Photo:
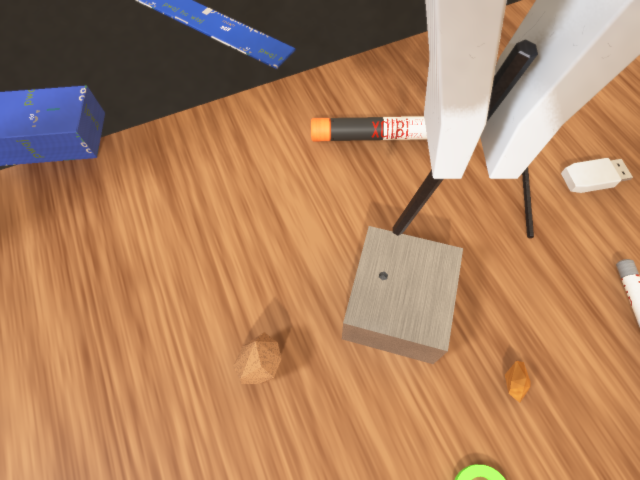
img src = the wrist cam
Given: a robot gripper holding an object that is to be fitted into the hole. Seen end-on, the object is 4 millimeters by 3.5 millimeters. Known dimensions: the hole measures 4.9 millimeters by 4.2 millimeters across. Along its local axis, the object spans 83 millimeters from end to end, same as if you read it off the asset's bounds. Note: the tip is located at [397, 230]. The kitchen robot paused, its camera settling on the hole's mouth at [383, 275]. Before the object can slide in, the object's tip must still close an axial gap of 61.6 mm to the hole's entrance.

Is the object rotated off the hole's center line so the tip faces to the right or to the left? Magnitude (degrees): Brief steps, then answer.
Tip at [397, 230]
50 mm back along its center line: [453, 152]
If it were straight, that would be at [425, 134]
The difference has a component of 31.3 px to the right
At about 4.26 px/mm, that's 31.3 / 4.26 = 7.3 mm
Its top leans asin(7.3 / 50) = 8° that way, so its tip points to the left
Answer: Left, 8°
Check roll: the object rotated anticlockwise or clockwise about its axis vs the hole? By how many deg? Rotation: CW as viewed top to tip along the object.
Unclear from this view: probably between 1° clockwise and 30° anticlockwise. I'd look again from closer, or from another side.
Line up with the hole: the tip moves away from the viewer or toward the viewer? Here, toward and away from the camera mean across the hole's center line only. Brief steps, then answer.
Tip at [397, 230], hole at [383, 275]
Gap along the axis ≈ 61.6 mm
Pushed straight in, it lands at [379, 291]
Its miss has a component of 16.0 px toward the viewer
Scale that way ≈ 1.96 px/mm
Offset = 16.0 / 1.96 = 8.2 mm
Answer: Away
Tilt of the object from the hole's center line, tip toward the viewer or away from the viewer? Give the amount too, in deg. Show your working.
Tip at [397, 230]
50 mm back along its center line: [453, 152]
If it were straight, that would be at [425, 134]
The difference has a component of 8.9 px toward the viewer
At about 3.28 px/mm, that's 8.9 / 3.28 = 2.7 mm
Its top leans asin(2.7 / 50) = 3° that way, so its tip points away from the viewer
Answer: Away, 3°
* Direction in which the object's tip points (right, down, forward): [-0.11, 0.36, 0.93]
